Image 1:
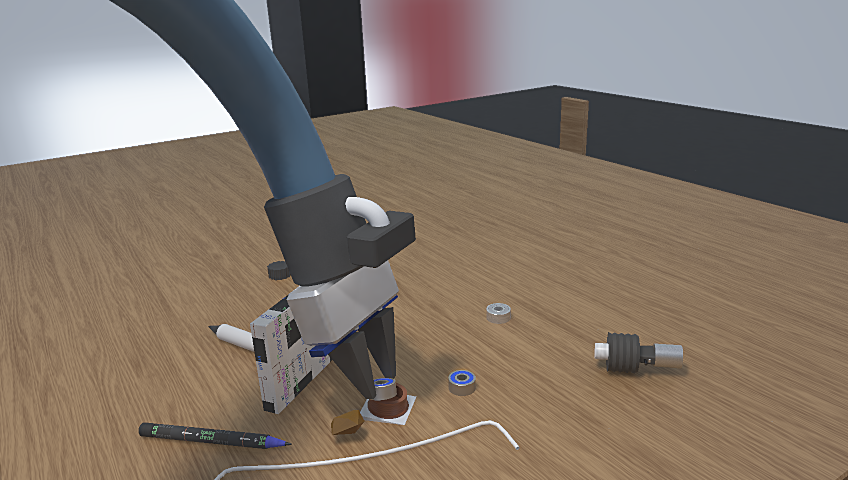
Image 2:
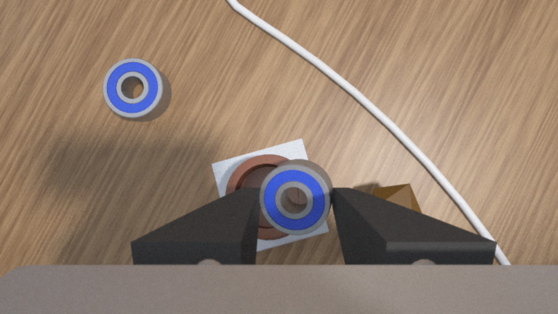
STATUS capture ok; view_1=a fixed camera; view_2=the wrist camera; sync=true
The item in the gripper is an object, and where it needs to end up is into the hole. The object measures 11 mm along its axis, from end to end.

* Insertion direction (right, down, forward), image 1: [-0.06, 0.91, 0.41]
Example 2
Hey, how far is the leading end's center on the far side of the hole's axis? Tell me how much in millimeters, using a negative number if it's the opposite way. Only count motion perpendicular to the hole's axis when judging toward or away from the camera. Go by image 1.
-11.4
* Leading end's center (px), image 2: (299, 191)
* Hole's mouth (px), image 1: (388, 392)
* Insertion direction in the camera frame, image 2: [0.04, 0.14, 0.99]
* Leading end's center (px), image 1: (382, 395)
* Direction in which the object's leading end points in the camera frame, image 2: [0.24, -0.15, 0.96]
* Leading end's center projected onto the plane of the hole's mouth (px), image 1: (382, 400)
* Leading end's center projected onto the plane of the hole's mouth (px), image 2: (299, 192)
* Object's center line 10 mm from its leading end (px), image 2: (294, 199)
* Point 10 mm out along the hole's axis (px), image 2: (264, 194)
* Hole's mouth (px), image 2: (266, 195)
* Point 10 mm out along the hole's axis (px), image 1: (389, 382)
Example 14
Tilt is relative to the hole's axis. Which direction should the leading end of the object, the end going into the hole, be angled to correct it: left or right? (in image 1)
left
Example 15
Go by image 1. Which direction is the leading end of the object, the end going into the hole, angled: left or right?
right
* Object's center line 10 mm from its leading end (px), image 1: (381, 383)
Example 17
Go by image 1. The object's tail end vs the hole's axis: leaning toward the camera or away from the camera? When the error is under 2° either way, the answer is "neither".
Away
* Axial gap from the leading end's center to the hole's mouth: 5.4 mm
